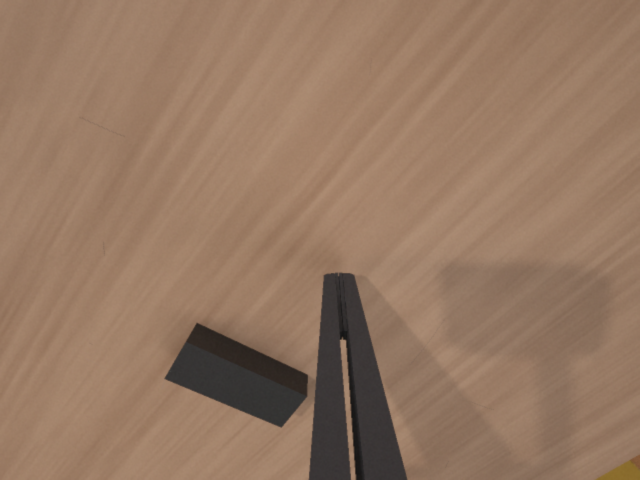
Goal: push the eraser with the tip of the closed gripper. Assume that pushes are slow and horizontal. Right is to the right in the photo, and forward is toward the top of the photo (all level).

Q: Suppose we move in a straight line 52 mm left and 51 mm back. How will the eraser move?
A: It slides, and turns counterclockwise by about 35° (seen from above).
